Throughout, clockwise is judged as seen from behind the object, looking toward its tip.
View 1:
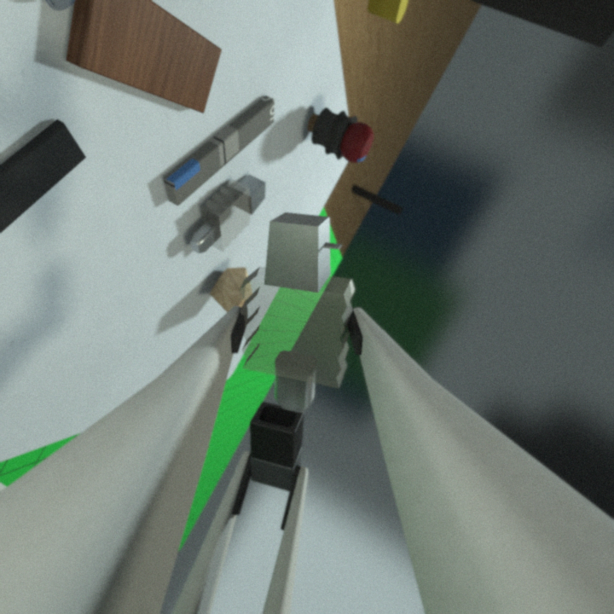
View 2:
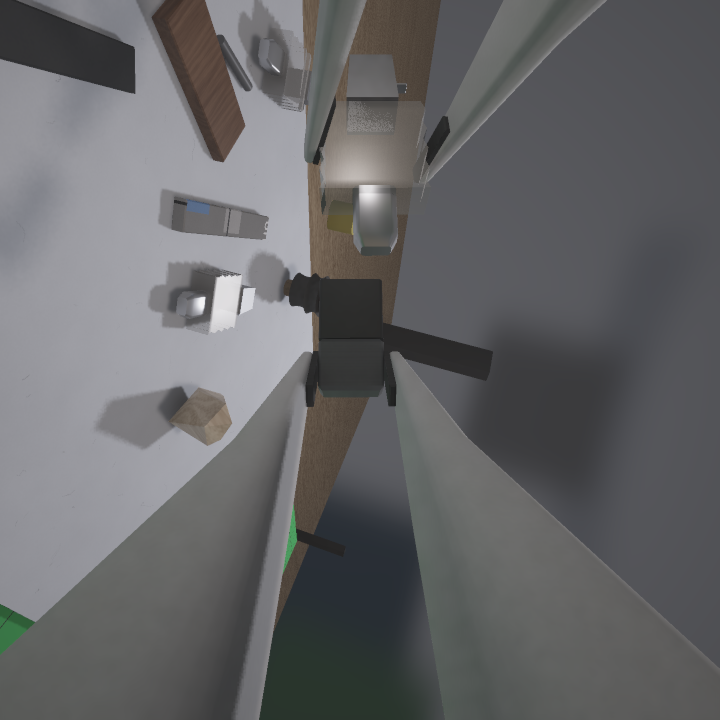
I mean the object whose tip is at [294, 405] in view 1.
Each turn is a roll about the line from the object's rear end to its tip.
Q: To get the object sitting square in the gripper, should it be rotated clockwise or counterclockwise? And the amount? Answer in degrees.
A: 17° counterclockwise

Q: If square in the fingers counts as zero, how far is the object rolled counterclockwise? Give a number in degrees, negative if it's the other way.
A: -17
